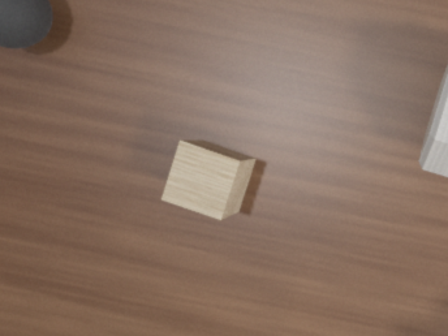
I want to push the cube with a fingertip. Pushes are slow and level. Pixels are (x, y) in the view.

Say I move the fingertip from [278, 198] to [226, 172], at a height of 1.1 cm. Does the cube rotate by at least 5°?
Yes.

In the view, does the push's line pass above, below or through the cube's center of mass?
Above it

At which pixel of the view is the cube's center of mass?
[211, 178]

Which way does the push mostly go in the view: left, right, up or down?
left
